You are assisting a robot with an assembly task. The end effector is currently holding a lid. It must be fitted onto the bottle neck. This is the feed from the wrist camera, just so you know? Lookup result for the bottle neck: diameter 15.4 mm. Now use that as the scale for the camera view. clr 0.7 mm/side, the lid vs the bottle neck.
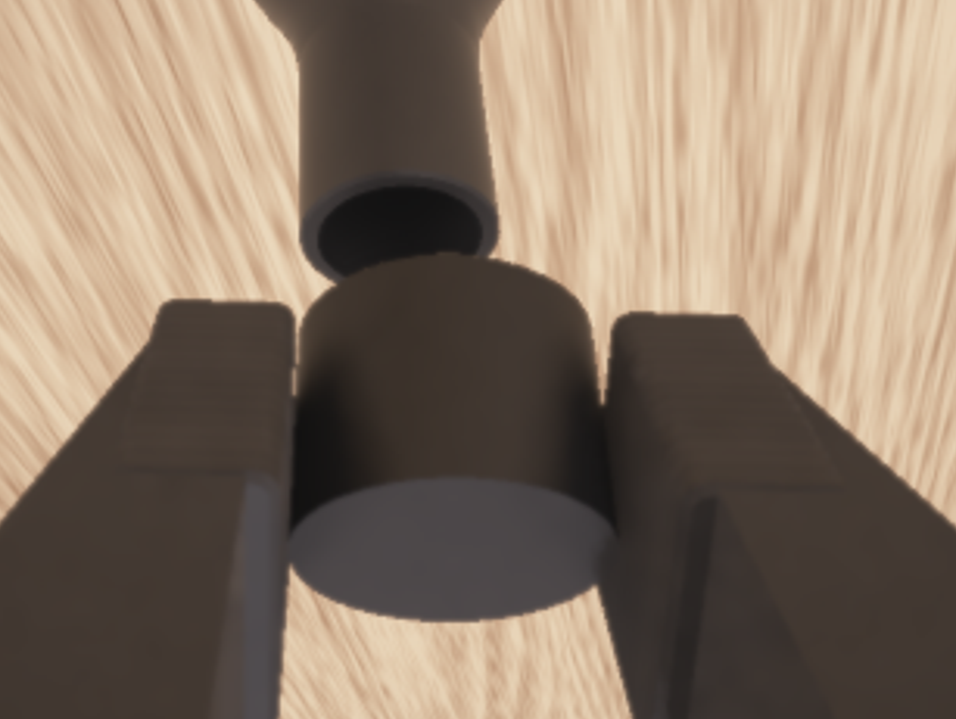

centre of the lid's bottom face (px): x=444, y=339
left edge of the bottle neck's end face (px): x=299, y=246
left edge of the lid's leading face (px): x=299, y=344
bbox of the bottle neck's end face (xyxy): [299, 173, 500, 298]
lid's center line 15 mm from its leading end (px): x=451, y=539
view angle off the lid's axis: 57°
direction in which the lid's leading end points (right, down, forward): [0.02, -0.74, 0.67]
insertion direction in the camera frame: [-0.03, -0.74, 0.68]
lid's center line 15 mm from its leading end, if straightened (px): x=461, y=538
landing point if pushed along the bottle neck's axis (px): x=434, y=233

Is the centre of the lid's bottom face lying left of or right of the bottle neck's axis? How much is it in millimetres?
right, 2.7 mm

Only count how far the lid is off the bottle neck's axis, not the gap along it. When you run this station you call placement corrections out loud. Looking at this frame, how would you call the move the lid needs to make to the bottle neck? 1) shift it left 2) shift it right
1

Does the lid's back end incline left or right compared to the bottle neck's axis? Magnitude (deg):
left, 3°

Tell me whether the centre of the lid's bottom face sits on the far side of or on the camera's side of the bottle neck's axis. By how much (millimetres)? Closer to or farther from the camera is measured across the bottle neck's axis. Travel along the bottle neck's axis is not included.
camera's side, 0.4 mm
